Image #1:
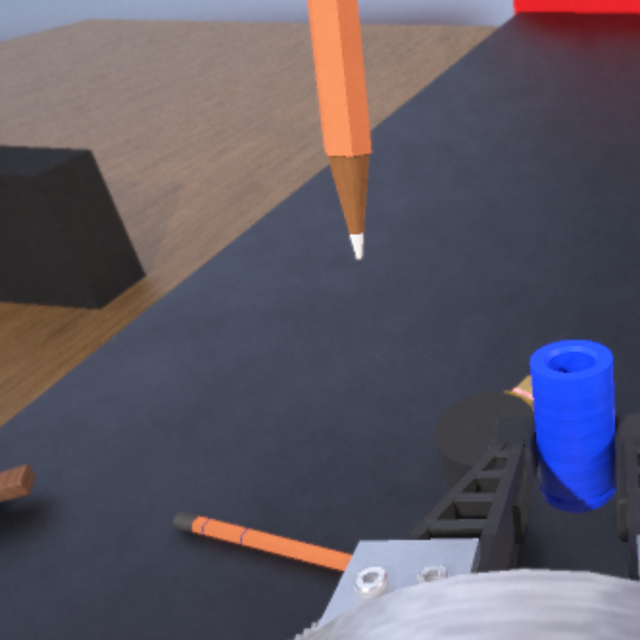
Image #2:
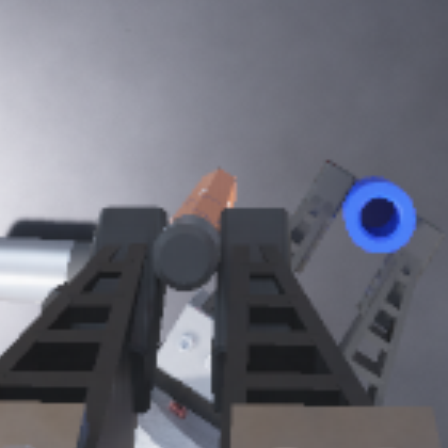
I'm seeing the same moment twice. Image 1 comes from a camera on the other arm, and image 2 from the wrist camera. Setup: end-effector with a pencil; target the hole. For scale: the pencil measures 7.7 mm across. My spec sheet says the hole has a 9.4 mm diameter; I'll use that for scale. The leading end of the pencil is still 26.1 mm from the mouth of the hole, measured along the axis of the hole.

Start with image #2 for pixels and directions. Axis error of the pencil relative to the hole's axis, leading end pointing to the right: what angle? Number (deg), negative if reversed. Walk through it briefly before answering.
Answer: Leading end at (222, 180)
50 mm back along its center line: (211, 202)
If it were straight, that would be at (195, 194)
The difference has a component of 16.1 px to the right
At about 5.77 px/mm, that's 16.1 / 5.77 = 2.8 mm
Its tail end leans asin(2.8 / 50) = 3° that way, so its leading end points to the left
Answer: -3

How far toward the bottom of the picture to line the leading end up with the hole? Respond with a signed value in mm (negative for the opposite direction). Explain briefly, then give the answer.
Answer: Leading end at (222, 180), hole at (380, 217)
Gap along the axis ≈ 26.1 mm
Pushed straight in, it lands at (232, 175)
Its miss has a component of 41.7 px toward the top of the picture
Scale that way ≈ 4.25 px/mm
Offset = 41.7 / 4.25 = 9.8 mm
Answer: +9.8

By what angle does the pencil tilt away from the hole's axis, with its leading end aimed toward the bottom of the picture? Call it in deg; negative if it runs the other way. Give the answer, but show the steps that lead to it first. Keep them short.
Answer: Leading end at (222, 180)
50 mm back along its center line: (211, 202)
If it were straight, that would be at (195, 194)
The difference has a component of 8.8 px toward the bottom of the picture
At about 5.89 px/mm, that's 8.8 / 5.89 = 1.5 mm
Its tail end leans asin(1.5 / 50) = 2° that way, so its leading end points toward the top of the picture
Answer: -2

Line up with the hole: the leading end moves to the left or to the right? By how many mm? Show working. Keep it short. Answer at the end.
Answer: Leading end at (222, 180), hole at (380, 217)
Gap along the axis ≈ 26.1 mm
Pushed straight in, it lands at (232, 175)
Its miss has a component of 146.7 px to the left
Scale that way ≈ 4.2 px/mm
Offset = 146.7 / 4.2 = 34.9 mm
Answer: 34.9 mm right
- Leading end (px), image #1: (359, 258)
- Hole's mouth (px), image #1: (571, 358)
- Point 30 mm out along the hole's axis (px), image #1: (562, 213)
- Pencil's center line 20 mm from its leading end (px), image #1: (347, 142)
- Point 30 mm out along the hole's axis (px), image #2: (386, 229)
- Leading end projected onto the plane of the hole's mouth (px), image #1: (382, 390)

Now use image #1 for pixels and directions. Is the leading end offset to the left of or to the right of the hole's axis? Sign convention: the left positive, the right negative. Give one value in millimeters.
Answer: +36.3

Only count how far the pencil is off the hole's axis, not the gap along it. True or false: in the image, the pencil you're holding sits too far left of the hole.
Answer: True
